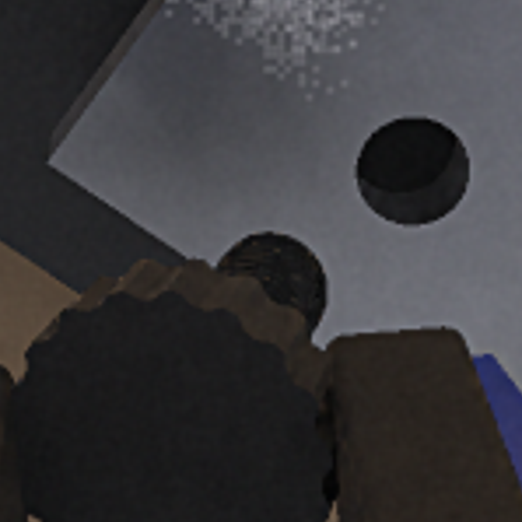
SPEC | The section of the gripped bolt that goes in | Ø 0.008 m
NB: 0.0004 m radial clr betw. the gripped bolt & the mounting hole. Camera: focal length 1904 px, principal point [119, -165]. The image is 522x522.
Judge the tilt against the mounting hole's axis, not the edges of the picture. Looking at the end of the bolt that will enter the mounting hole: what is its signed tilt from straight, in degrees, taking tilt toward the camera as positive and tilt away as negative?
-6°
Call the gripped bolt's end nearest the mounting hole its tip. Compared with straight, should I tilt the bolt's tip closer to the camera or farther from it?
Closer to the camera.
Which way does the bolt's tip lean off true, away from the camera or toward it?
Away
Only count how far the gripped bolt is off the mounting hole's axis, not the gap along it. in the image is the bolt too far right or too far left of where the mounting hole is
too far left
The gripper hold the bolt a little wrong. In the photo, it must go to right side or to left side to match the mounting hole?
Right side
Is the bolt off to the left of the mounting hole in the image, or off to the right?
It's off to the left.
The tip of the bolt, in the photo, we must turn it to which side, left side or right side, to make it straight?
left
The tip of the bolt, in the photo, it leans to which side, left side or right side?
right
